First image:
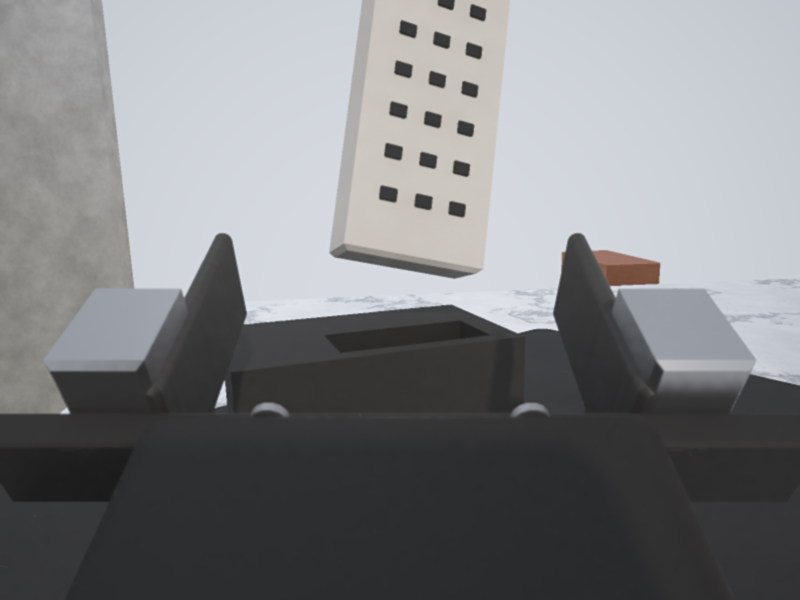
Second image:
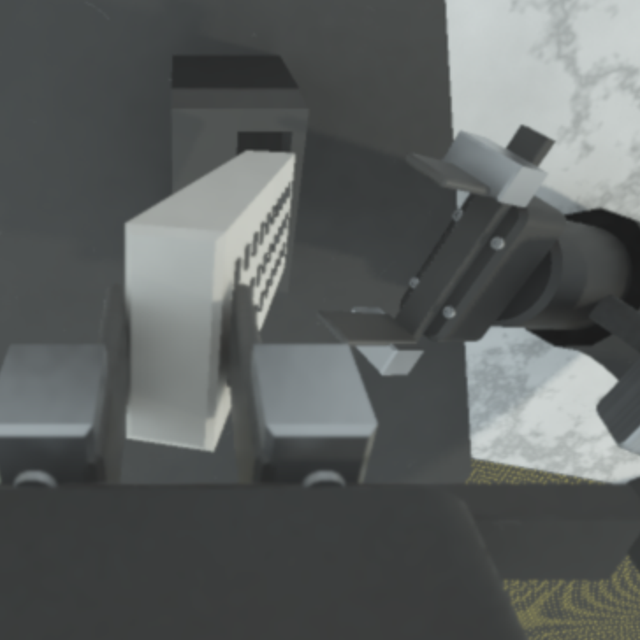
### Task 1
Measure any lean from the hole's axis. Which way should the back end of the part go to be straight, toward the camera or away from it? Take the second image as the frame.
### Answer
Away from the camera, by 17.3°.
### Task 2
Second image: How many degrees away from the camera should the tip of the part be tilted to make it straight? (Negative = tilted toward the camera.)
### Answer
-17.3°
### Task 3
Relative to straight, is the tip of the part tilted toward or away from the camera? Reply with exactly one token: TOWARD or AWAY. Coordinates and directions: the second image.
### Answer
AWAY
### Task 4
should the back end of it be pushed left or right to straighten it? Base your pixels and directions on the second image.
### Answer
right
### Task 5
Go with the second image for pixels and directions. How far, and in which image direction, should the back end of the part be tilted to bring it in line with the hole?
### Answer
9.1° to the right
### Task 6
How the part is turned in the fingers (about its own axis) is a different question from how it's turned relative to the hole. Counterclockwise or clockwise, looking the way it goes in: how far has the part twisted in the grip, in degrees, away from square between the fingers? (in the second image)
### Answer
clockwise, 1.7 degrees
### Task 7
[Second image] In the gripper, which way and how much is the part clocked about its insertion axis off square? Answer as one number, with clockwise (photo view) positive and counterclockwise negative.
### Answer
1.7°
